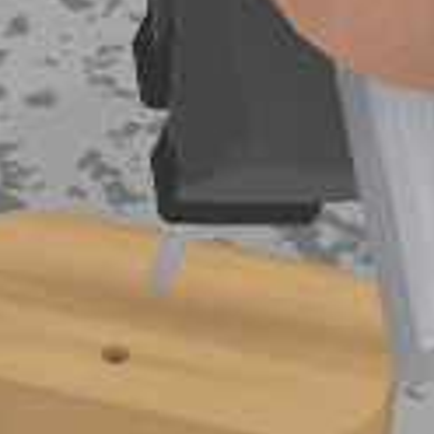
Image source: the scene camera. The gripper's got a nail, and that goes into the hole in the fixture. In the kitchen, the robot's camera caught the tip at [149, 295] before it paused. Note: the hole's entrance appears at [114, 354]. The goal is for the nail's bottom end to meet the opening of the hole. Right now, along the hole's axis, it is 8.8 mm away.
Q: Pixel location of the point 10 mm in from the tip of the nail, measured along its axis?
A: [175, 244]
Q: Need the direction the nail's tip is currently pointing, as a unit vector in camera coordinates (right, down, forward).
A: [-0.16, 0.53, 0.84]
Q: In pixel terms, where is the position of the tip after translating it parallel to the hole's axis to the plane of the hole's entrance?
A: [144, 360]
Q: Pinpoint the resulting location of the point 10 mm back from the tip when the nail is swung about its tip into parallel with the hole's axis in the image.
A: [154, 218]
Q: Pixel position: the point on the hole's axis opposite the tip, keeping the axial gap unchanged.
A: [118, 289]
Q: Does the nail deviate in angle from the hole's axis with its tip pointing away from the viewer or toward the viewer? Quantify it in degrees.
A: away, 16°
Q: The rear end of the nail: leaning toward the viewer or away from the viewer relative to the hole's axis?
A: toward
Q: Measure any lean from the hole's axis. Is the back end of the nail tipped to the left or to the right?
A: right
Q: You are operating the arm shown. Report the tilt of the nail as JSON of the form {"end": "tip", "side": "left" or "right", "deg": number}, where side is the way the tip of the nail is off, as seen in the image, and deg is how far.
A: {"end": "tip", "side": "left", "deg": 12}
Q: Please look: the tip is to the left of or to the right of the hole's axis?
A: right
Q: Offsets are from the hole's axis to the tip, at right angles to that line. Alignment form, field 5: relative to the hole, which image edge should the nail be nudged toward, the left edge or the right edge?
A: Left edge
